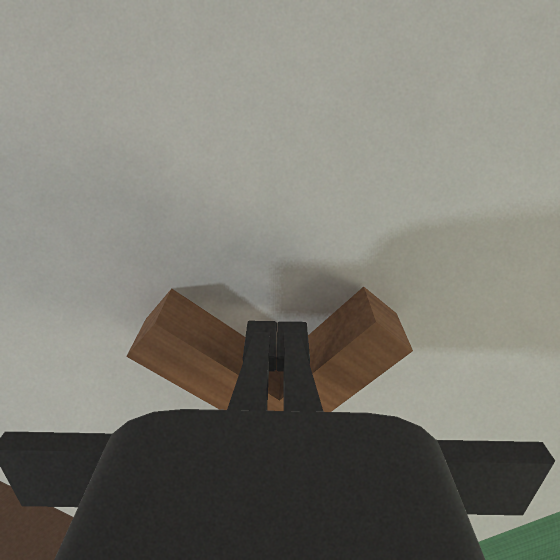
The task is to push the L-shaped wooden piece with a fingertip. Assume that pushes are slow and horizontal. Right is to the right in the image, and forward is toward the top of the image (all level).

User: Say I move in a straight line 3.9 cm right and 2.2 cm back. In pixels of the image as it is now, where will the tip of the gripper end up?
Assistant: [371, 370]

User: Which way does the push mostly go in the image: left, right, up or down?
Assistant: right

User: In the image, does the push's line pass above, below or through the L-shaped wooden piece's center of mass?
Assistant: Above it

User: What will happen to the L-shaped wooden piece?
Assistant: It slides, and turns clockwise by about 30° (seen from above).
